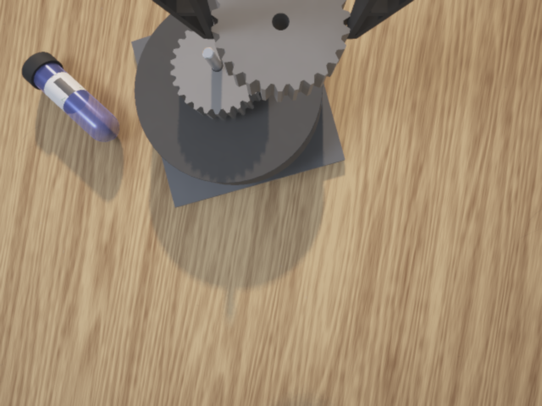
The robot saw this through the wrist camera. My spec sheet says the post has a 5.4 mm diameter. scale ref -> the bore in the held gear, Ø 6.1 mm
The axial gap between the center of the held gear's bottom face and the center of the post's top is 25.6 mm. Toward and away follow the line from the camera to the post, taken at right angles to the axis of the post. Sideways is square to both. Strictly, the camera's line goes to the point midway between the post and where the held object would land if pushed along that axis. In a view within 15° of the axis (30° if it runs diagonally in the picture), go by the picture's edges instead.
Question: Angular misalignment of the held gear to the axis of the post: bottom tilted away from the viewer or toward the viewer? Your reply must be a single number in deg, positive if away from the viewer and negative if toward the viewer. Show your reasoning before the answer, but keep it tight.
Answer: Bottom at (279, 39)
10 mm back along its center line: (280, 27)
If it were straight, that would be at (277, 27)
The difference has a component of 1.3 px toward the viewer
At about 2.76 px/mm, that's 1.3 / 2.76 = 0.5 mm
Its upper end leans asin(0.5 / 10) = 3° that way, so its bottom points away from the viewer
Final answer: +3

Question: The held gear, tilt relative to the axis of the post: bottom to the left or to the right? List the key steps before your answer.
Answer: Bottom at (279, 39)
10 mm back along its center line: (280, 27)
If it were straight, that would be at (277, 27)
The difference has a component of 2.7 px to the right
At about 2.86 px/mm, that's 2.7 / 2.86 = 0.9 mm
Its upper end leans asin(0.9 / 10) = 5° that way, so its bottom points to the left
Final answer: left

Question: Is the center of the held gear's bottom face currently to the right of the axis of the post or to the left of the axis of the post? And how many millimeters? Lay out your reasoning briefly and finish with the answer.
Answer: Bottom at (279, 39), post at (207, 52)
Gap along the axis ≈ 25.6 mm
Pushed straight on, it lands at (284, 62)
Its miss has a component of 65.5 px to the right
Scale that way ≈ 2.25 px/mm
Offset = 65.5 / 2.25 = 29.1 mm
Final answer: right, 29.1 mm

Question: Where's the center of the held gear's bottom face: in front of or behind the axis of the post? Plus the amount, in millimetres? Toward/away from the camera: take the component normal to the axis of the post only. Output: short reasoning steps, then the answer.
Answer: Bottom at (279, 39), post at (207, 52)
Gap along the axis ≈ 25.6 mm
Pushed straight on, it lands at (284, 62)
Its miss has a component of 43.5 px toward the viewer
Scale that way ≈ 2.19 px/mm
Offset = 43.5 / 2.19 = 19.9 mm
Final answer: in front, 19.9 mm
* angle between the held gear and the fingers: 0°
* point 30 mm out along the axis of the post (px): (187, 23)
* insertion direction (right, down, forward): [0.11, 0.00, 0.99]
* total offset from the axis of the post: 35.3 mm
